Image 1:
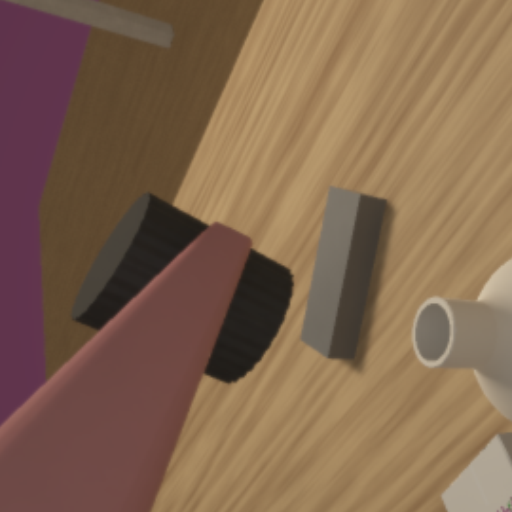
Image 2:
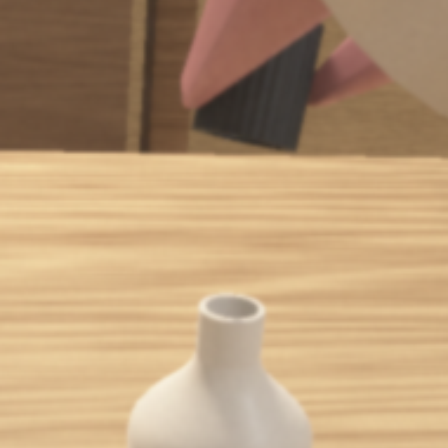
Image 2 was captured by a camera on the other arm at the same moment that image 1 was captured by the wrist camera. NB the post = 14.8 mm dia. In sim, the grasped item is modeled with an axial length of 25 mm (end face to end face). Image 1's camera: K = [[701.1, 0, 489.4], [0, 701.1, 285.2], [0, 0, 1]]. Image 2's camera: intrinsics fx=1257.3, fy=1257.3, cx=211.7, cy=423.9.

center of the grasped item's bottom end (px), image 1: [256, 323]
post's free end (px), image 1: [432, 332]
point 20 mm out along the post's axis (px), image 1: [346, 327]
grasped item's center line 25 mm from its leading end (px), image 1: [111, 254]
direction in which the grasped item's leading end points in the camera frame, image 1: [0.69, 0.45, 0.56]
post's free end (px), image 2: [232, 307]
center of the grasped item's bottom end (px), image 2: [244, 140]
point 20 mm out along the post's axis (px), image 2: [240, 220]
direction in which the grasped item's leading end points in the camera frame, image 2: [-0.21, 0.96, 0.15]
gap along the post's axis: 37.2 mm
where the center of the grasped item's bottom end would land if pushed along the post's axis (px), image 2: [228, 306]
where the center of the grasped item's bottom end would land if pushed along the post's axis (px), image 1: [429, 333]
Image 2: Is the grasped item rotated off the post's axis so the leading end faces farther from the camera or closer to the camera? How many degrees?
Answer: closer, 21 degrees
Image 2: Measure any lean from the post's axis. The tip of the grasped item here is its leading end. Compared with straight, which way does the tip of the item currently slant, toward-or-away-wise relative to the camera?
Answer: Toward the camera
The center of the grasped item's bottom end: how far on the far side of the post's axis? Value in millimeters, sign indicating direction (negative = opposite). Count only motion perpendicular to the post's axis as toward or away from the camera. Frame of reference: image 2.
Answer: 0.2
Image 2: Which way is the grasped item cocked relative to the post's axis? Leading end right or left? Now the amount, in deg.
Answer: left, 7 degrees
